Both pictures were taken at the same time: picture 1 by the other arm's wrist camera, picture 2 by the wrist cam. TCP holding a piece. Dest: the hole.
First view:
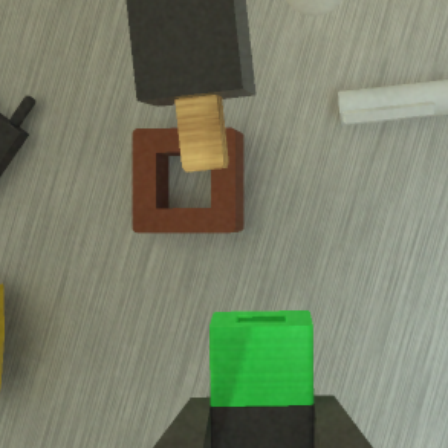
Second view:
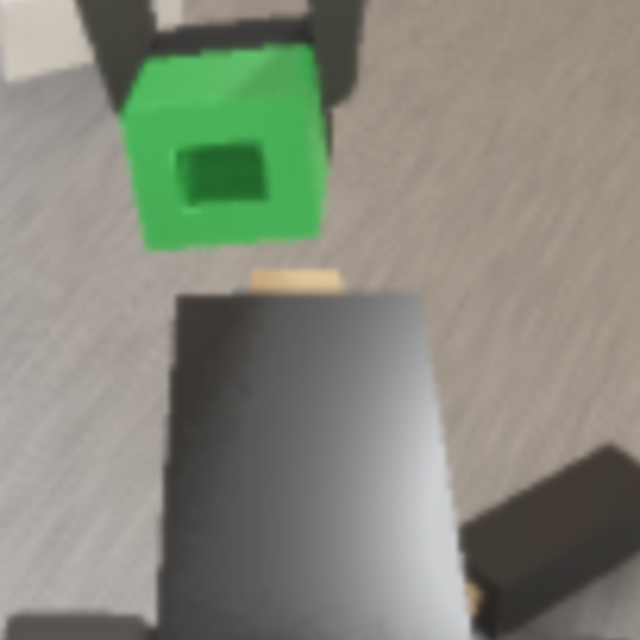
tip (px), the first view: [206, 169]
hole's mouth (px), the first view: [261, 318]
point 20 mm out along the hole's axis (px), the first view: [259, 207]
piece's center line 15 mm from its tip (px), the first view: [197, 86]
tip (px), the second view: [294, 293]
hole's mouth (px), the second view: [221, 175]
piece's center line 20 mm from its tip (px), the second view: [299, 429]
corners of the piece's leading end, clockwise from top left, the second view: [255, 269], [333, 269], [332, 316], [255, 317]
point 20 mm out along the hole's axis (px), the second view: [196, 270]
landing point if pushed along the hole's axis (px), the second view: [315, 161]
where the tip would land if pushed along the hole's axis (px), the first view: [208, 319]
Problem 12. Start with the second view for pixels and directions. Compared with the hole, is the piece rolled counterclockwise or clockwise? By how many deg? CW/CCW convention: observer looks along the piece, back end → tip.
7° clockwise
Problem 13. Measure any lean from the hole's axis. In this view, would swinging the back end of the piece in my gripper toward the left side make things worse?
No
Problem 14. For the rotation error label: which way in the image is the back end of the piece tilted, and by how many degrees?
Right, 6°
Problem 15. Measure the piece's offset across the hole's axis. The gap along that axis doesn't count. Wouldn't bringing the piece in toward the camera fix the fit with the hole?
No
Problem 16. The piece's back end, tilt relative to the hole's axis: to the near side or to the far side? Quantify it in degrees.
0°
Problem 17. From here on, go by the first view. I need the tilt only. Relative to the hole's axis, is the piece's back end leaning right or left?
left
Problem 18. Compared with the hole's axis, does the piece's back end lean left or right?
left
